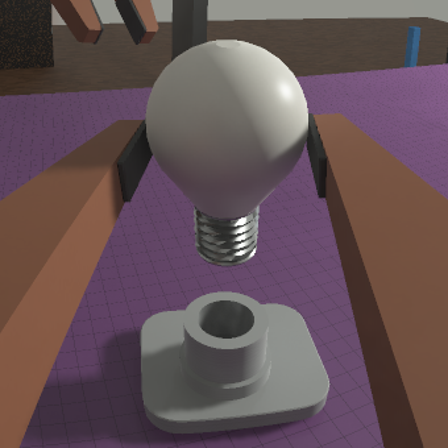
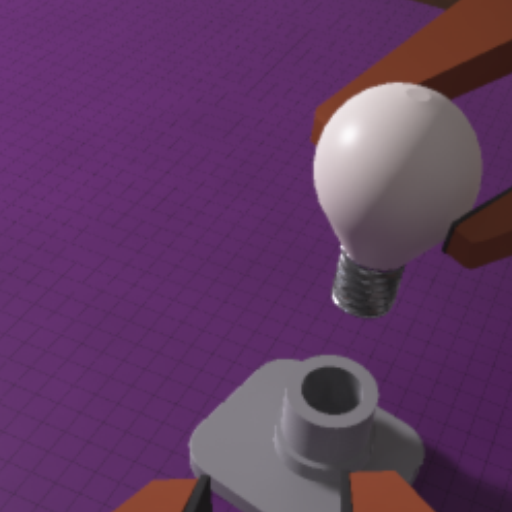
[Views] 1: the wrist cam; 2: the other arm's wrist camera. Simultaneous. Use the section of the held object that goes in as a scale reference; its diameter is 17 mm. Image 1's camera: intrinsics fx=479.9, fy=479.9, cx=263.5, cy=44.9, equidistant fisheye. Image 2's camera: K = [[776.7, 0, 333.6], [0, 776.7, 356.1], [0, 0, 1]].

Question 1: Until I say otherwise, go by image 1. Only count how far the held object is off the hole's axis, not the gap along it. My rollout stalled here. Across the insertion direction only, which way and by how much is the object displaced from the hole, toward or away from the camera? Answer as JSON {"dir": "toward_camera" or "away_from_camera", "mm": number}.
{"dir": "toward_camera", "mm": 5.8}
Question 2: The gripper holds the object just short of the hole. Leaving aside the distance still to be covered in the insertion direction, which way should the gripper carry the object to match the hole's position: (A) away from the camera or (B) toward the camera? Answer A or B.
A
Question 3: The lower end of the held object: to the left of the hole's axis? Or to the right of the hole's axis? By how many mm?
0.3 mm left
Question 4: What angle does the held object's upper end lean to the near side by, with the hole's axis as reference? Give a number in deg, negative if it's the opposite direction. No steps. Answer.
+4.8
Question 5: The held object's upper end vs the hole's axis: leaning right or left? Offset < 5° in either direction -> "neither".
neither
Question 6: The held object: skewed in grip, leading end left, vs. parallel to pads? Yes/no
yes
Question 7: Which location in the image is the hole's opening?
[225, 318]
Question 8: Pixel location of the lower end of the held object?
[226, 247]
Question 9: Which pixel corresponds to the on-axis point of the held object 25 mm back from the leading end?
[226, 171]
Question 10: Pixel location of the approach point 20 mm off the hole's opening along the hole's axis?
[226, 272]
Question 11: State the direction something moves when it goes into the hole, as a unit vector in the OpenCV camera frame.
[-0.05, 0.98, 0.21]
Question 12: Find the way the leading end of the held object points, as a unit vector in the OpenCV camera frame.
[-0.04, 0.96, 0.29]
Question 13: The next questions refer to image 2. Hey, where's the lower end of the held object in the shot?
[362, 298]
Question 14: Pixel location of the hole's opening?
[332, 390]
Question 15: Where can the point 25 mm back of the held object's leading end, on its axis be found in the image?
[383, 221]
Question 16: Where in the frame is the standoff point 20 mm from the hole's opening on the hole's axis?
[340, 343]
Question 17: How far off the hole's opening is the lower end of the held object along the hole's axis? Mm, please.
33.6 mm
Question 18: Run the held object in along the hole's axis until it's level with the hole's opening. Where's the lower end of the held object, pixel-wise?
[346, 380]
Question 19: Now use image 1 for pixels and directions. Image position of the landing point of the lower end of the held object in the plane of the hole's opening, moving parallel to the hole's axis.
[224, 331]
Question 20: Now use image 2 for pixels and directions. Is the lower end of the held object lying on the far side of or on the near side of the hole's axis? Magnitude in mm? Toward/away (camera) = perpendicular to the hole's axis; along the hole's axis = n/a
4.6 mm to the far side
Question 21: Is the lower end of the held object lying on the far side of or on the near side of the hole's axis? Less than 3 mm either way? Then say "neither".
far side
